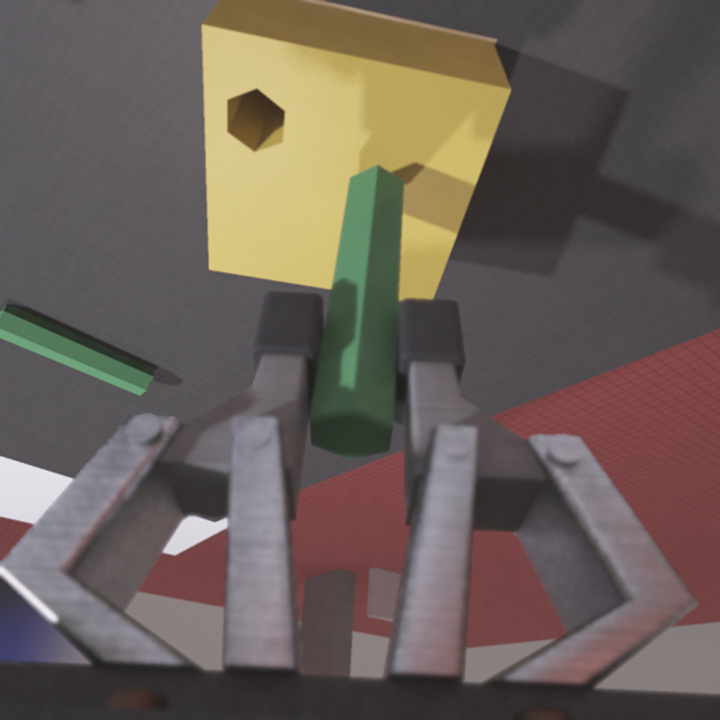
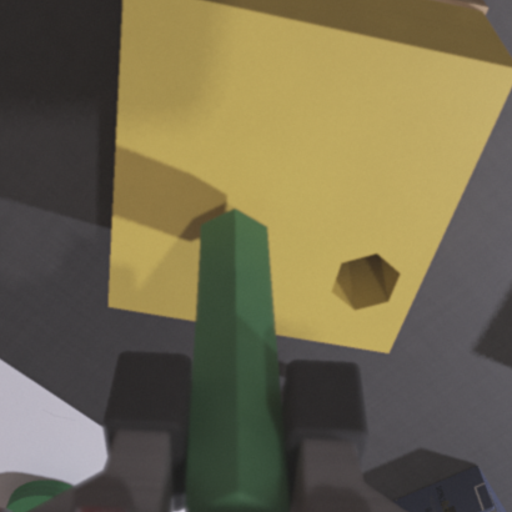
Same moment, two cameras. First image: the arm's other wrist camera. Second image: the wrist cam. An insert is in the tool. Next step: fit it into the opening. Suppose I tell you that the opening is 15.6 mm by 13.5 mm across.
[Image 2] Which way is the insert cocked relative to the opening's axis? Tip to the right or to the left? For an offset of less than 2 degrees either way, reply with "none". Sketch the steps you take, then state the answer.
Tip at [233, 241]
50 mm back along its center line: [235, 415]
If it were straight, that would be at [220, 422]
The difference has a component of 15.5 px to the right
At about 6.54 px/mm, that's 15.5 / 6.54 = 2.4 mm
Its rear end leans asin(2.4 / 50) = 3° that way, so its tip points to the left
=> Left
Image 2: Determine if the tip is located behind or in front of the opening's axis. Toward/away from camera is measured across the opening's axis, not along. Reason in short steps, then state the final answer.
Image 2: tip at [233, 241], opening at [365, 282]
Image 1: tip at [376, 191], opening at [255, 121]
Let g be the gap along the axis, d the offset away from image 2's camera, and s the offset to the right in image 2
s ≈ -27.3 mm
In image 2 it looks -13.0 mm out along the axis: 0.59 g + 0.8 d + 0.12 s = -13.0
In image 1 it looks 2.3 mm out along the axis: 0.45 g - 0.75 d + 0.49 s = 2.3
Solving: g = 6.5 mm, d = -17.0 mm
=> In front
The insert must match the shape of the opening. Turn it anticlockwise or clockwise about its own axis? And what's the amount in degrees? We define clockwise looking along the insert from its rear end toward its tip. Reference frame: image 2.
Clockwise, 8 degrees
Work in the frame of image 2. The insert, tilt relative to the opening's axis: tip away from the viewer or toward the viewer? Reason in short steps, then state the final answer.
If it were straight, the insert would be seen about 32° from end-on
It's seen about 30° from end-on
Its rear end leans 32 - 30 = 2° toward the viewer, so its tip points away from the viewer
=> Away
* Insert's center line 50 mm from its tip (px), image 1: [360, 339]
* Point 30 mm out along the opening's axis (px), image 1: [231, 187]
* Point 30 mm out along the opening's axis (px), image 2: [379, 375]
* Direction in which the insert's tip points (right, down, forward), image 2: [-0.01, -0.72, 0.69]
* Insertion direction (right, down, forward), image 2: [0.04, -0.74, 0.67]
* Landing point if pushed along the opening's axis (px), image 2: [234, 224]
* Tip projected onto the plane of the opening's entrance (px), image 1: [376, 177]
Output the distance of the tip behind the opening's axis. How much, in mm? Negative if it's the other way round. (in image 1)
7.1
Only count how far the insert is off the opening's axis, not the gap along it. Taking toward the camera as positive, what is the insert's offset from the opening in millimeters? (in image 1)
-7.1 mm
